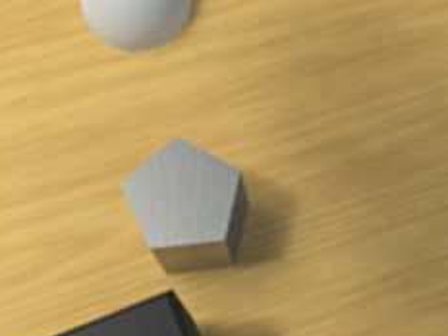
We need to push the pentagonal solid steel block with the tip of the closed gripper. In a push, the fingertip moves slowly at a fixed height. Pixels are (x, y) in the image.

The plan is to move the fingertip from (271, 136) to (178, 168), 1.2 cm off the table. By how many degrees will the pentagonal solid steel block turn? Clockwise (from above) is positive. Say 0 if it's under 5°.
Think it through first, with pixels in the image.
In the image, it goes mostly left.
The center of mass is at (189, 211). Projected to the push's height, it's at (191, 215).
The push's line passes above the center of mass.
Pushing left, above the center of mass, turns it counterclockwise.
Answer: -36
